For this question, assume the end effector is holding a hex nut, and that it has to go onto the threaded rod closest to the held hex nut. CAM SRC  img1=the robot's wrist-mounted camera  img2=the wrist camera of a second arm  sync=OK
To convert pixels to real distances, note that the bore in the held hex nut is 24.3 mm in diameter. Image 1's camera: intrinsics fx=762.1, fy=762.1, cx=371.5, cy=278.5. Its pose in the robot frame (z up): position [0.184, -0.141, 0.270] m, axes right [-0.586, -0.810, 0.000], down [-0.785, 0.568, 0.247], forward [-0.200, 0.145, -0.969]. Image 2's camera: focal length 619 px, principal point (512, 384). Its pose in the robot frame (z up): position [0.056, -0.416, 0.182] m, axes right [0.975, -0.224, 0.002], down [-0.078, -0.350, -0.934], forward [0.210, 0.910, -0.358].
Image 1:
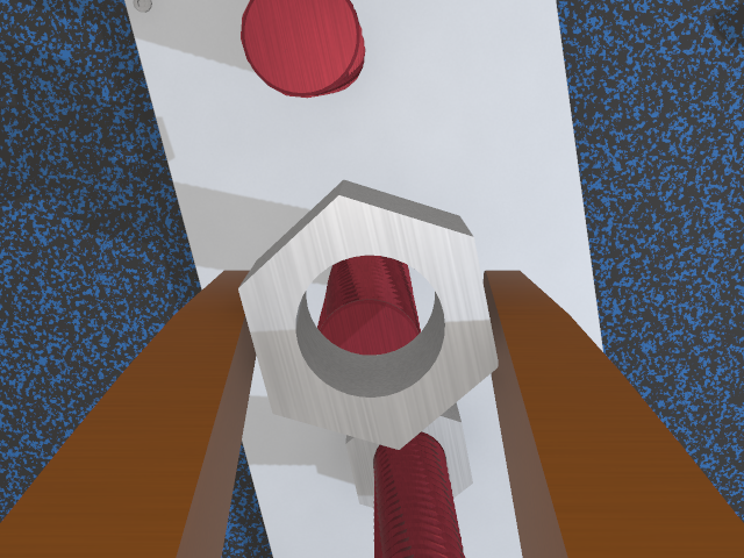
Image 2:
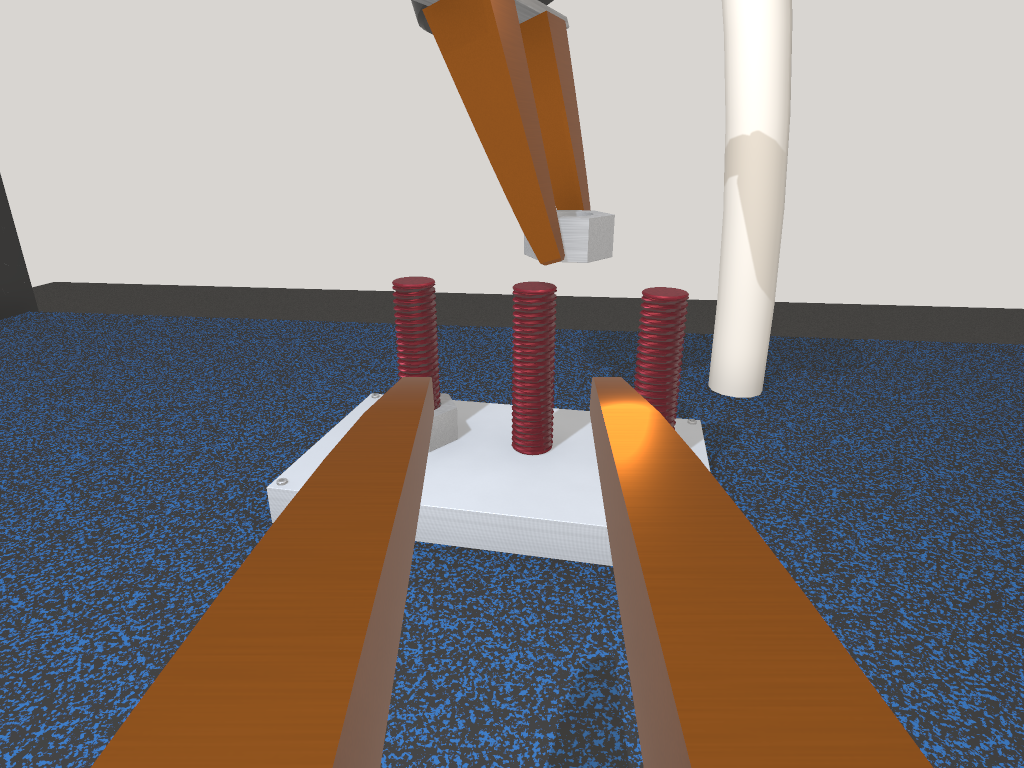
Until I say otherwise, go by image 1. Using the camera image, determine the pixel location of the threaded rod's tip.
(368, 352)
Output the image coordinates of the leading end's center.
(370, 294)
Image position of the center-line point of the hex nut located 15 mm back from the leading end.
(370, 318)
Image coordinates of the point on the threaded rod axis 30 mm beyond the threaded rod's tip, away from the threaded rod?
(368, 409)
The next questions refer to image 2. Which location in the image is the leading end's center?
(567, 255)
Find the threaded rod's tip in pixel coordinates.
(534, 285)
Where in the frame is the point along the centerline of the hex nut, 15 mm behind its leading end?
(568, 225)
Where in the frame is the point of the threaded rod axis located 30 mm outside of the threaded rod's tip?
(535, 226)
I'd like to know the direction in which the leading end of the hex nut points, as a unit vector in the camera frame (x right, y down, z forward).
[0.00, 0.93, 0.36]
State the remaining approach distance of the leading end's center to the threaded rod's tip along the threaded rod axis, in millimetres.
17 mm
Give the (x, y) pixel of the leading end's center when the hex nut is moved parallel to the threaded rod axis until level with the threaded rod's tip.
(566, 288)
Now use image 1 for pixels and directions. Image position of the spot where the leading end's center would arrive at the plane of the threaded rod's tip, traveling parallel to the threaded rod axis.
(370, 273)
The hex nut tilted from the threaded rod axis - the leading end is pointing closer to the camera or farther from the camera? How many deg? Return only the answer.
0 degrees
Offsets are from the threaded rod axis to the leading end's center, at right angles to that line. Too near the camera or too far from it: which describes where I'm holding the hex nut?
Too near the camera.
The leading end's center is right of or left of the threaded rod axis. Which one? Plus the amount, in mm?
0 mm
